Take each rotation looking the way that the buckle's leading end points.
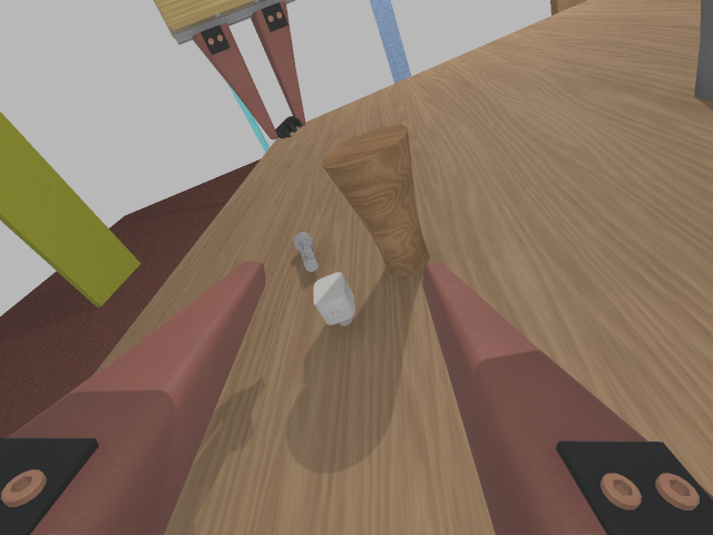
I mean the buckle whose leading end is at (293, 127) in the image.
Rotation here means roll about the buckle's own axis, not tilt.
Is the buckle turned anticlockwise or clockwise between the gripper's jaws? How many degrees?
19° clockwise

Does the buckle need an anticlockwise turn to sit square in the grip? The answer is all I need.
Yes
